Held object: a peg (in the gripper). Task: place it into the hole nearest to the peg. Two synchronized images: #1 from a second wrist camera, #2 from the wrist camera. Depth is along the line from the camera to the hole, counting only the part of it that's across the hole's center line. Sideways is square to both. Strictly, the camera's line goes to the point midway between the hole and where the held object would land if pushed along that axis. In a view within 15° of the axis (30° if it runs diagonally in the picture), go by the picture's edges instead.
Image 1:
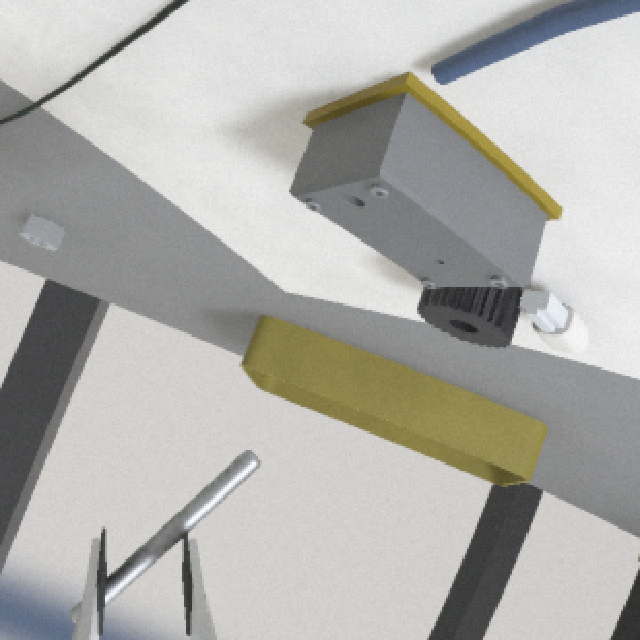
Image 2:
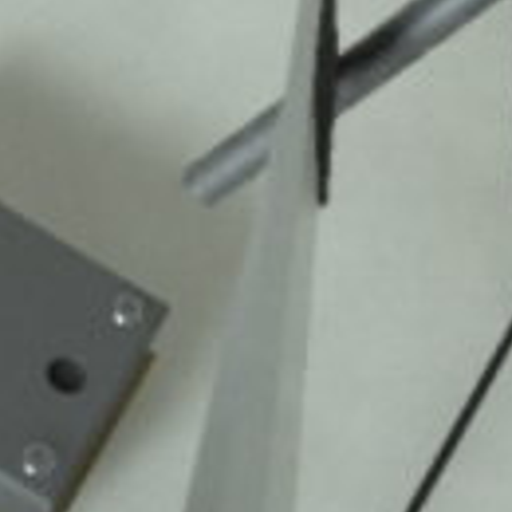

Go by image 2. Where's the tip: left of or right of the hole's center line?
Right
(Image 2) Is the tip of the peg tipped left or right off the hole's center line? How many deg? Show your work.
Tip at (197, 188)
30 mm back along its center line: (389, 49)
If it were straight, that would be at (284, 47)
The difference has a component of 93.5 px right
At about 10.2 px/mm, that's 93.5 / 10.2 = 9.2 mm
Its back end leans asin(9.2 / 30) = 18° that way, so its tip points left
So: Left, 18°
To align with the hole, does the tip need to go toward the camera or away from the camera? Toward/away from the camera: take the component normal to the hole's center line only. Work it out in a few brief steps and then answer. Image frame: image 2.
Image 2: tip at (197, 188), hole at (67, 374)
Image 1: tip at (255, 455), hole at (353, 201)
Let g be the gap along the axis, d the offset away from image 2's camera, and s the offset to the right in image 2
s ≈ 1.9 mm
In image 2 it looks 25.0 mm out along the axis: 0.41 g + 0.91 d - 0.01 s = 25.0
In image 1 it looks 60.5 mm out along the axis: 0.92 g + 0.33 d - 0.2 s = 60.5
Solving: g = 67.2 mm, d = -2.8 mm
So: Away
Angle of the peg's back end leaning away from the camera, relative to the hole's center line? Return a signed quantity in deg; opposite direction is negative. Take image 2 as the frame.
18
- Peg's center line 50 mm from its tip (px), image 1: (101, 596)
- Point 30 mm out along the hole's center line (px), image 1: (312, 310)
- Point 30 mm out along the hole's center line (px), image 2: (115, 293)
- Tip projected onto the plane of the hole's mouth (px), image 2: (68, 398)
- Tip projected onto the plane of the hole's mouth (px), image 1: (355, 196)
